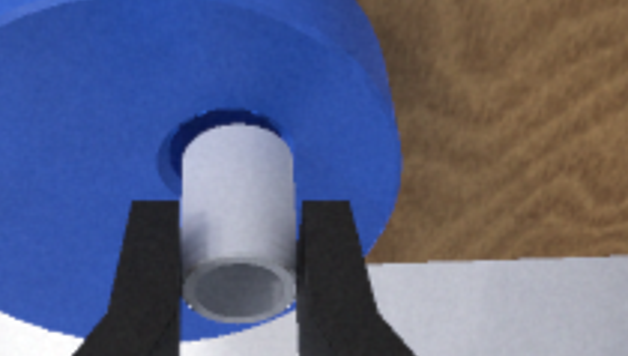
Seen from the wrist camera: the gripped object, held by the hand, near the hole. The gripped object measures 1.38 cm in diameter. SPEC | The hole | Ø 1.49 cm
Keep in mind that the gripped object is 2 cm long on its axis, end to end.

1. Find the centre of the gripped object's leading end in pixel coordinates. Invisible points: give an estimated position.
[237, 163]
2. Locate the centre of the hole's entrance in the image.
[226, 161]
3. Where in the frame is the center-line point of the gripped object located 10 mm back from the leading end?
[238, 225]
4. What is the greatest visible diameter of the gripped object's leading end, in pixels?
110
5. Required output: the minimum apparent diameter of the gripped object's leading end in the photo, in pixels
75
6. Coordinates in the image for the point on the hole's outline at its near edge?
[223, 118]
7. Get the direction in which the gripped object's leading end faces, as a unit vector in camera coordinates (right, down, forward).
[0.00, -0.81, 0.59]
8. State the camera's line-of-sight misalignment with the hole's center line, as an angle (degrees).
45
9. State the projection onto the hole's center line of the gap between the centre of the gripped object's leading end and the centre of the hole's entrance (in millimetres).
2.8
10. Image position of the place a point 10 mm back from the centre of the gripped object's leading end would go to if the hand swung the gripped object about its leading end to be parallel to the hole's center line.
[242, 223]
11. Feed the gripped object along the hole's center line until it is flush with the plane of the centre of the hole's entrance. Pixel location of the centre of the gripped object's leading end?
[236, 148]
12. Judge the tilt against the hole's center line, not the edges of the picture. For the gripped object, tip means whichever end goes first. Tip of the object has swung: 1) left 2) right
2
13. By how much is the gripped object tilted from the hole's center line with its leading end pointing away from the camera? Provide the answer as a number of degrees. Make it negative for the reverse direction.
-2
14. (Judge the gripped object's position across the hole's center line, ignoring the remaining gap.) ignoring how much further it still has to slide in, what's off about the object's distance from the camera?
it's too close
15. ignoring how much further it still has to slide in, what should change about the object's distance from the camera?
make it farther
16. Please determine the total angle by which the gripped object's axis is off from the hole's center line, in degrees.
3
